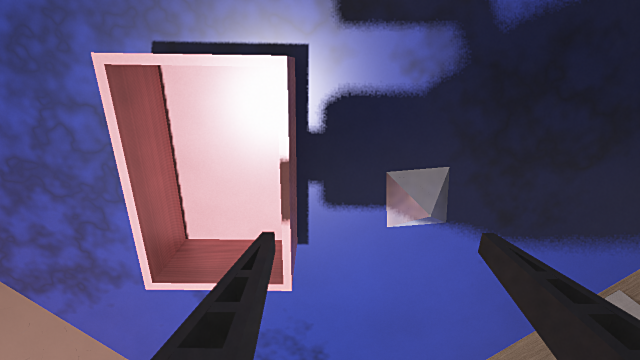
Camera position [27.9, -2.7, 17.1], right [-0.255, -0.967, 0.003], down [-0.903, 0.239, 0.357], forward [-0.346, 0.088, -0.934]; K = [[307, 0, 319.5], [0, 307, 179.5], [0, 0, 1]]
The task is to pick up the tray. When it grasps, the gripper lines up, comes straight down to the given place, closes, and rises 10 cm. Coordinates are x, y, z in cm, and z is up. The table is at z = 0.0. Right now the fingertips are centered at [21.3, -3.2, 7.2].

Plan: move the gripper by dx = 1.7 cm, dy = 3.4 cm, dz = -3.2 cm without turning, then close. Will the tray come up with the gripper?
Yes.
